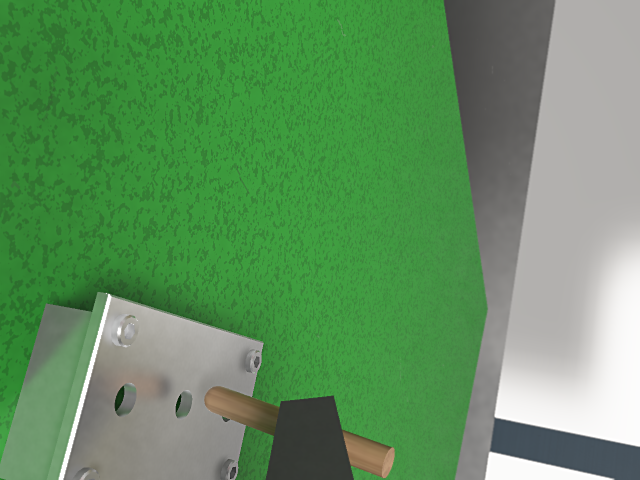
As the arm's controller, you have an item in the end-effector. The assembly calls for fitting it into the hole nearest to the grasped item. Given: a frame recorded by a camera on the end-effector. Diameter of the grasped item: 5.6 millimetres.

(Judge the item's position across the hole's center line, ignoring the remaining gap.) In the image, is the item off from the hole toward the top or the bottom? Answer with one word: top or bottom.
top
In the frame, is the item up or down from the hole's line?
It's up from the line in the frame.
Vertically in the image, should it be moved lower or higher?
Lower
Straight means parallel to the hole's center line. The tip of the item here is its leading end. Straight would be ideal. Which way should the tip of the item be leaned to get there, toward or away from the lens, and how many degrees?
Toward the lens, 4°
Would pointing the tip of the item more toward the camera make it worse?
No
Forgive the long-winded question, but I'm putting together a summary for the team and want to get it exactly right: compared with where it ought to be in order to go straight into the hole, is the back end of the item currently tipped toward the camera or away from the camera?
Toward
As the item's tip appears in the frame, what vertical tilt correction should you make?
Tip tilted down
